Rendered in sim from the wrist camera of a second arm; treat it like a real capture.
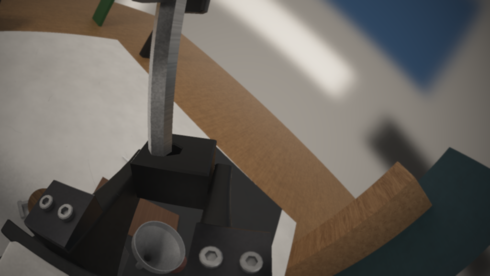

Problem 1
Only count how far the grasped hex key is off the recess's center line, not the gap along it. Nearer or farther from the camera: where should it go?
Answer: farther
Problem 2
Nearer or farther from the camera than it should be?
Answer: nearer
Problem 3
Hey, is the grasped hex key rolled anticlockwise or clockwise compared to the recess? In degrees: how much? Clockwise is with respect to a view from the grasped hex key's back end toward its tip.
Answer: clockwise, 23 degrees
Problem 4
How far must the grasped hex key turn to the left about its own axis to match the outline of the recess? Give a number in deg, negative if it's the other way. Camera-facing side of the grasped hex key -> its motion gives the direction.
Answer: -23
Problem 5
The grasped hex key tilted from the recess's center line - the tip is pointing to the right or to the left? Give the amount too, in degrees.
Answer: left, 2 degrees
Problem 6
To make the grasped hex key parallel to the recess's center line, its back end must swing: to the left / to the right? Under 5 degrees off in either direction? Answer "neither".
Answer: neither
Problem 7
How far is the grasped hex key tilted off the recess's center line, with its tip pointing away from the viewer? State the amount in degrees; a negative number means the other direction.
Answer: -1
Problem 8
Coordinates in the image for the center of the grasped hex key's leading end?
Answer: (159, 151)
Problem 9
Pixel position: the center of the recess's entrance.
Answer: (171, 148)
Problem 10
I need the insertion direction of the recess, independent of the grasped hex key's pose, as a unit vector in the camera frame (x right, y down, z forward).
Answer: [-0.15, 0.87, 0.48]
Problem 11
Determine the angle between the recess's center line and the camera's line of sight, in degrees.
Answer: 58 degrees
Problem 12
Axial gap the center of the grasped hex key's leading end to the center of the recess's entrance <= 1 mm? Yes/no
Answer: no
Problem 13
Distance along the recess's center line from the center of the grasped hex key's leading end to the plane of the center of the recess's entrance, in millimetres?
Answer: 5.6 mm
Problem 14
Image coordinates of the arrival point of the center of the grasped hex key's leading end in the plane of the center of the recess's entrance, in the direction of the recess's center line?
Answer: (161, 166)
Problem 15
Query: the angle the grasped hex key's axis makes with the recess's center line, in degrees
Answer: 2 degrees
